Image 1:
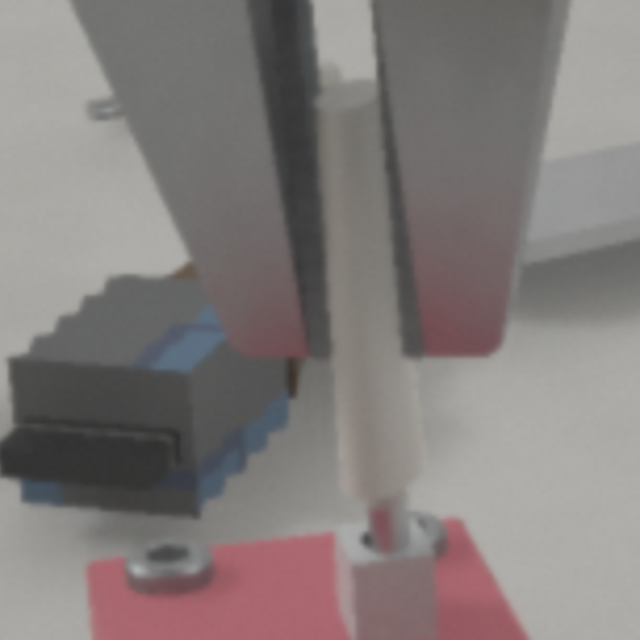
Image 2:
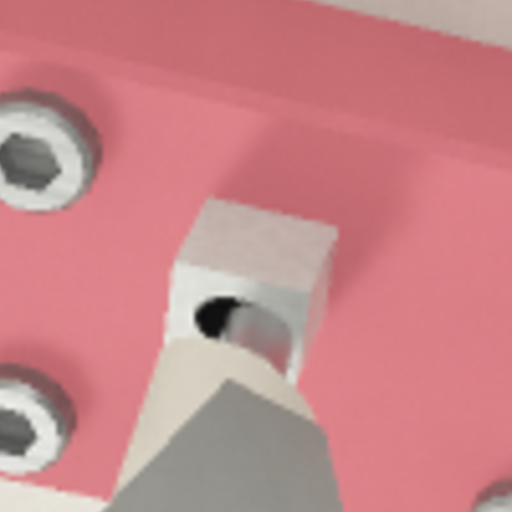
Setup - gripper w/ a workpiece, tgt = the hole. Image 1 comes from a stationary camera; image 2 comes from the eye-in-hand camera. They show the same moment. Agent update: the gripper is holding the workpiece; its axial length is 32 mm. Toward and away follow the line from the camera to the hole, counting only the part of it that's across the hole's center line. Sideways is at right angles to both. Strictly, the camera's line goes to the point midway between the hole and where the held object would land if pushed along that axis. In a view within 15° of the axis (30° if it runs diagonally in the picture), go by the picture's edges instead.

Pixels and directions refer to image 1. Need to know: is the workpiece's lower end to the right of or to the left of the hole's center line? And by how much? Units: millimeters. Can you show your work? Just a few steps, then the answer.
Tip at (390, 543), hole at (383, 539)
Gap along the axis ≈ 0.3 mm
Pushed straight in, it lands at (390, 546)
Its miss has a component of 6.8 px to the right
Scale that way ≈ 14.71 px/mm
Offset = 6.8 / 14.71 = 0.5 mm
=> right, 0.5 mm

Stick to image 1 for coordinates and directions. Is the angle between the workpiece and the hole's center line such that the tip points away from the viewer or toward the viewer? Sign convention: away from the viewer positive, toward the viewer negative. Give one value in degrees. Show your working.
Tip at (390, 543)
30 mm back along its center line: (351, 128)
If it were straight, that would be at (369, 120)
The difference has a component of 6.6 px toward the viewer
At about 4.3 px/mm, that's 6.6 / 4.3 = 1.5 mm
Its tail end leans asin(1.5 / 30) = 3° that way, so its tip points away from the viewer
=> 3

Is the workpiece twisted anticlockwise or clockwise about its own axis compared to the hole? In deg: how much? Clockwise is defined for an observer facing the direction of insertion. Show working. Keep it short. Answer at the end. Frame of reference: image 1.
Across its tip, its midline runs from (372, 541) to (408, 545)
Matched to the hole, that would run from (371, 546) to (409, 540)
So it's rolled about 32° clockwise
=> clockwise, 32°

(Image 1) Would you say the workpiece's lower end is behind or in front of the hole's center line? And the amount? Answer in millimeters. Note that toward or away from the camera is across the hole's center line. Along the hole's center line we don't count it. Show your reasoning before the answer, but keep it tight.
Image 1: tip at (390, 543), hole at (383, 539)
Image 2: tip at (262, 329), hole at (235, 324)
Let g be the gap along the axis, d the offset away from image 1's camera, and s the offset to the right in image 1
s ≈ 0.5 mm
In image 1 it looks -0.3 mm out along the axis: 0.91 g + 0.4 d = -0.3
In image 2 it looks 1.3 mm across the axis (right is positive): -1.0 d - 0.06 s = 1.3
Solving: g = 0.3 mm, d = -1.3 mm
=> in front, 1.3 mm

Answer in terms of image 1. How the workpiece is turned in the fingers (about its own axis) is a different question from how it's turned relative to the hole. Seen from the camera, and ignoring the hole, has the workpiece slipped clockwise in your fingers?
Yes

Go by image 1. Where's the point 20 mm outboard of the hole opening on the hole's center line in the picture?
(369, 264)

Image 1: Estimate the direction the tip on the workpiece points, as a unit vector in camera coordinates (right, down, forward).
[0.03, 0.89, 0.45]

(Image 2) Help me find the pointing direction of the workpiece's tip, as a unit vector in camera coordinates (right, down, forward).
[0.00, -0.58, 0.81]

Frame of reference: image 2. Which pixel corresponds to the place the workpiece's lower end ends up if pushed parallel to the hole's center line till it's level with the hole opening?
(263, 327)
